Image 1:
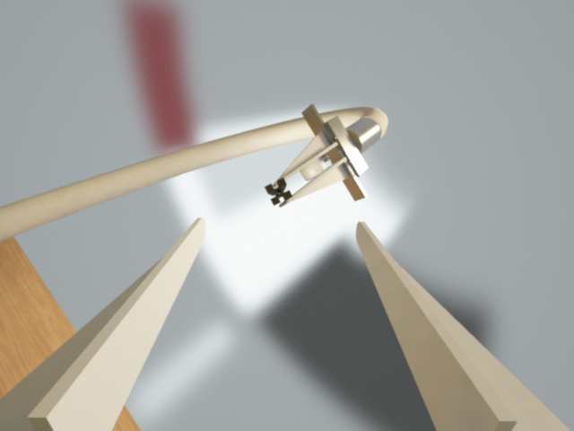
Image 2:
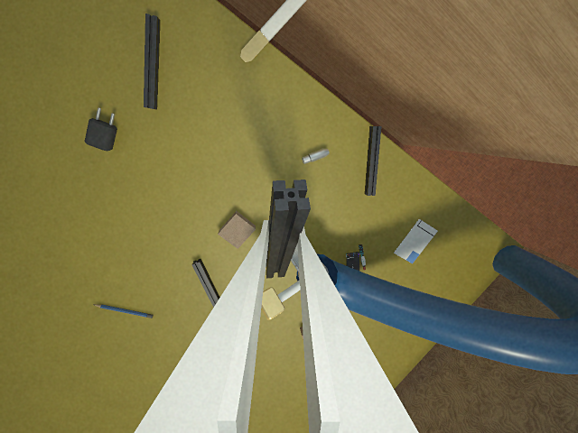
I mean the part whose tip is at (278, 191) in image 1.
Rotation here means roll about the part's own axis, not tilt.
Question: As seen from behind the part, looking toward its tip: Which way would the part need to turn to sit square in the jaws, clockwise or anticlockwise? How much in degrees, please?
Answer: Clockwise, 7 degrees
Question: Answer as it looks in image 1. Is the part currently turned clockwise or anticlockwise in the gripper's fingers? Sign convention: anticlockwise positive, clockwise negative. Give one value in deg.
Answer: -7
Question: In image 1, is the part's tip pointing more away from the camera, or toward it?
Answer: Toward
